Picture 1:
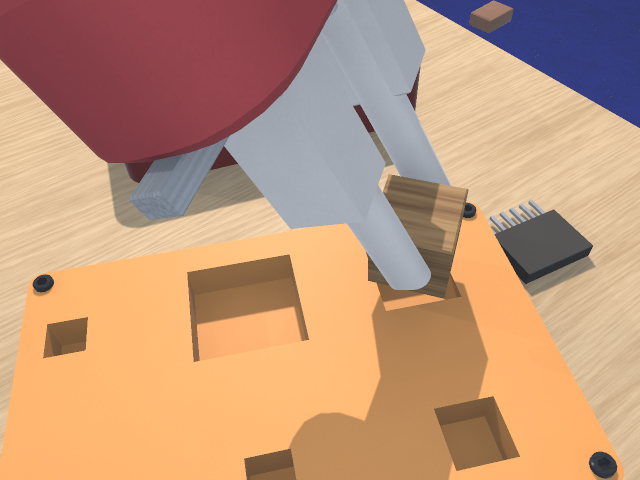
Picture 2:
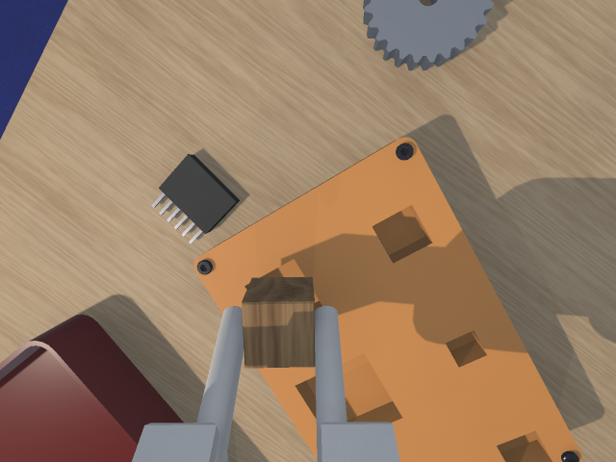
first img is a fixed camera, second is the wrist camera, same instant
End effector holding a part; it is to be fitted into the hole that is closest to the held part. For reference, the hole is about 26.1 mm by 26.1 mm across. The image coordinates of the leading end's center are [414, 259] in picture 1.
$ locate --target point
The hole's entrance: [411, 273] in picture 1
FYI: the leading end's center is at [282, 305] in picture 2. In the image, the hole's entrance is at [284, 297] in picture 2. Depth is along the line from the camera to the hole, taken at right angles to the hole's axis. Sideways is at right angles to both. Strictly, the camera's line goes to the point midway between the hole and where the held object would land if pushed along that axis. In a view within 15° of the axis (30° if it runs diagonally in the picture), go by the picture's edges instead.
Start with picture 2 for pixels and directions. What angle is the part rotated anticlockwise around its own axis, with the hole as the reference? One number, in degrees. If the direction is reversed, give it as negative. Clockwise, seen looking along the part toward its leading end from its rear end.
-30.2
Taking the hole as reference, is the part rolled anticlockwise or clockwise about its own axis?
clockwise
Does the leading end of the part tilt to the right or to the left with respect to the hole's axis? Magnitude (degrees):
6.8 degrees left
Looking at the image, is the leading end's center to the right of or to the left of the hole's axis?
right
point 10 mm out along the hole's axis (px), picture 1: [414, 255]
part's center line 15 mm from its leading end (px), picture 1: [417, 233]
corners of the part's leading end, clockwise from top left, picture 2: [253, 278], [310, 277], [311, 330], [255, 331]
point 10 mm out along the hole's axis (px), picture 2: [279, 306]
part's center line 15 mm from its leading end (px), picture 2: [280, 321]
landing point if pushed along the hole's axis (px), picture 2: [286, 297]
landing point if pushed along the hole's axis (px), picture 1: [411, 276]
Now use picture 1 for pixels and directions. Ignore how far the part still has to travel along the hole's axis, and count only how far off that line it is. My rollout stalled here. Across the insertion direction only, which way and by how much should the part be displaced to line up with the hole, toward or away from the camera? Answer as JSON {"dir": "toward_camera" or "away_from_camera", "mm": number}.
{"dir": "away_from_camera", "mm": 1}
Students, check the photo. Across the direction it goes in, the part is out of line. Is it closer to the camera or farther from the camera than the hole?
Closer
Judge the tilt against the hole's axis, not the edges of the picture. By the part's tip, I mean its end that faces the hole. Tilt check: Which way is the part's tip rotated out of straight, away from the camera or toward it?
The tip is rotated 7.1° away from the camera.
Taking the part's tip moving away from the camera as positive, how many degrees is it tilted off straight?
7.1°
